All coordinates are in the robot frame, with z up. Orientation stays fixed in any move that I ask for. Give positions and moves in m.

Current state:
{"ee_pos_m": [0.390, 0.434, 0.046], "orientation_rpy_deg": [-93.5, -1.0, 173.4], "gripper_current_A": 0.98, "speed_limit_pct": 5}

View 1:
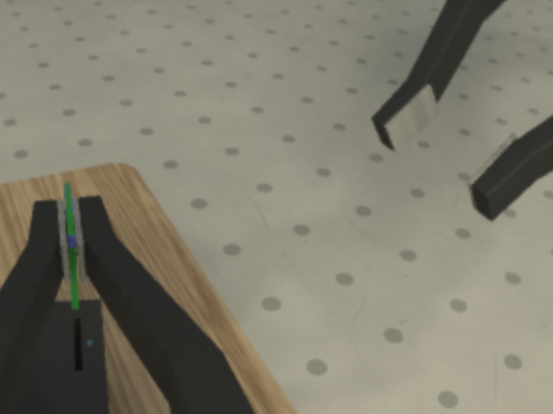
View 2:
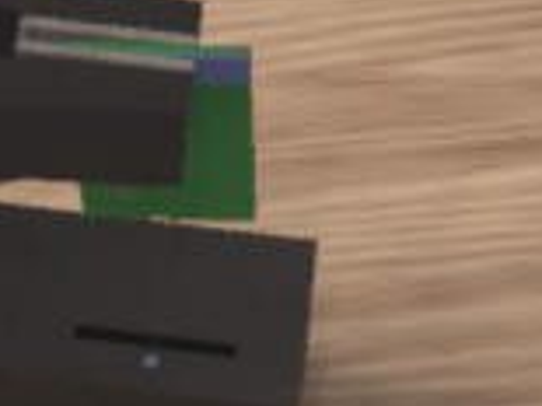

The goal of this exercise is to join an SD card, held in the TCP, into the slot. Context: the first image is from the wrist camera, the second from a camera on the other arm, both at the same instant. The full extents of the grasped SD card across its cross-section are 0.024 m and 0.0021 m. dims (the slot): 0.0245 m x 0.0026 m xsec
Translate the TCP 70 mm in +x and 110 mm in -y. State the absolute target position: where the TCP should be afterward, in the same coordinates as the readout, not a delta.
[0.460, 0.324, 0.046]
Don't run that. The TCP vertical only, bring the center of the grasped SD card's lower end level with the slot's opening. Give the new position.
[0.390, 0.434, 0.017]
